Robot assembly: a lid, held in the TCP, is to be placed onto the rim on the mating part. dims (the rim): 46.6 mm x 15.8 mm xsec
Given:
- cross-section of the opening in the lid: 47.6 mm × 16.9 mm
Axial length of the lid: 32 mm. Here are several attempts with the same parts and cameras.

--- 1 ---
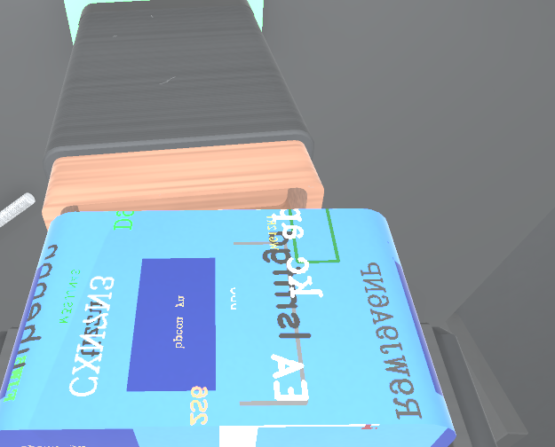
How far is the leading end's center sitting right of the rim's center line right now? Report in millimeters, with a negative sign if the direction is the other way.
+4.5

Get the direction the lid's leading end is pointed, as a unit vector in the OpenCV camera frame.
[-0.01, -0.74, 0.67]

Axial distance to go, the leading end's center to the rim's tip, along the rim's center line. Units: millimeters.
6.3 mm

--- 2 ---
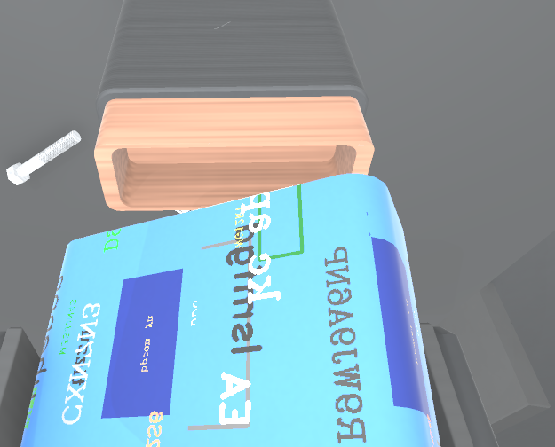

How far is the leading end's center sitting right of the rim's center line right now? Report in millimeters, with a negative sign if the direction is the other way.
-1.8

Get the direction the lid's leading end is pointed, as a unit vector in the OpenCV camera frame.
[0.05, -0.85, 0.52]

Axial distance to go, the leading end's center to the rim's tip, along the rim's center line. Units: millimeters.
13.2 mm

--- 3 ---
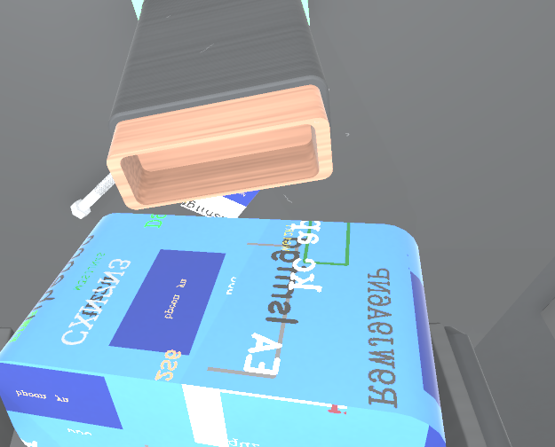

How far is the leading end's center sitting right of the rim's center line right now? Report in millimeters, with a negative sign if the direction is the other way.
+4.7

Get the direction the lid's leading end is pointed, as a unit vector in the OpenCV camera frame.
[0.24, -0.56, 0.79]

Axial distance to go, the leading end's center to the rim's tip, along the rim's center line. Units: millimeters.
29.3 mm

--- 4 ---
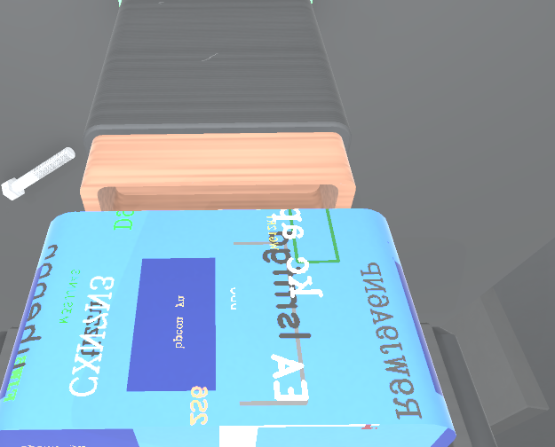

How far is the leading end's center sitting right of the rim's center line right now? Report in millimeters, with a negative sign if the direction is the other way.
0.0

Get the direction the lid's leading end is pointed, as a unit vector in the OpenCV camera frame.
[-0.01, -0.74, 0.67]

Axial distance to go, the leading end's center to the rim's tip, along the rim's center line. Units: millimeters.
9.2 mm

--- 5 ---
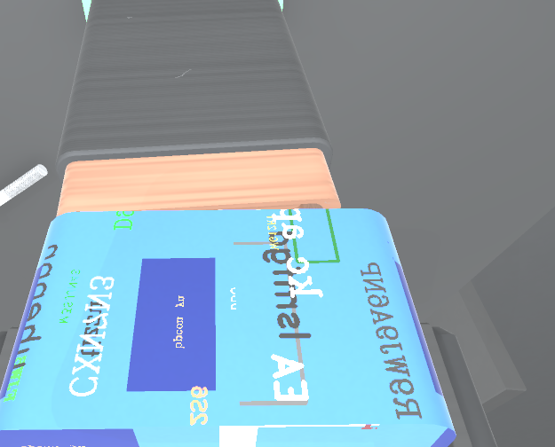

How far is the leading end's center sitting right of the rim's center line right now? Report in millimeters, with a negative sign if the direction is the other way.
+2.7

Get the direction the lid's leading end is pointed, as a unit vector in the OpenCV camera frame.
[-0.01, -0.74, 0.67]

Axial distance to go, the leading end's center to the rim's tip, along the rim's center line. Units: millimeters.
4.3 mm

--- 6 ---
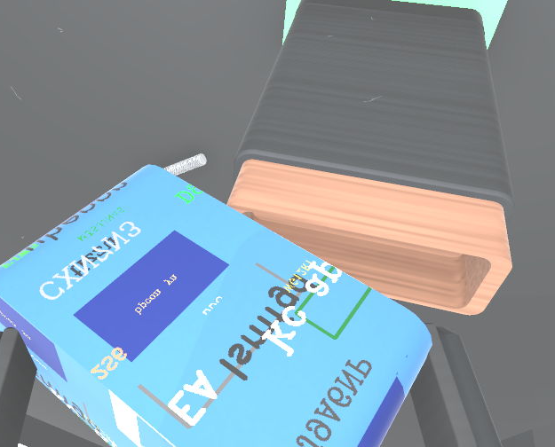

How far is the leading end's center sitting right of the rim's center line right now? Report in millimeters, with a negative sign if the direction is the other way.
-14.2

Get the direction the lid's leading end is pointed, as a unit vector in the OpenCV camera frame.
[0.61, -0.55, 0.57]

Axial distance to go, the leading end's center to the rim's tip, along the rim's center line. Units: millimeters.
9.8 mm

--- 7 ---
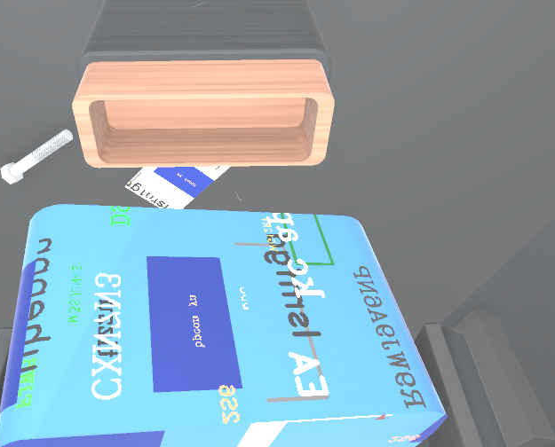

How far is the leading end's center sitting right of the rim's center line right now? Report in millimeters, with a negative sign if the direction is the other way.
0.0

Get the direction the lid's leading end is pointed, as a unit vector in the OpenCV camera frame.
[-0.13, -0.73, 0.67]

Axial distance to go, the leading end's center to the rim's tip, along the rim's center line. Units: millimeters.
22.8 mm
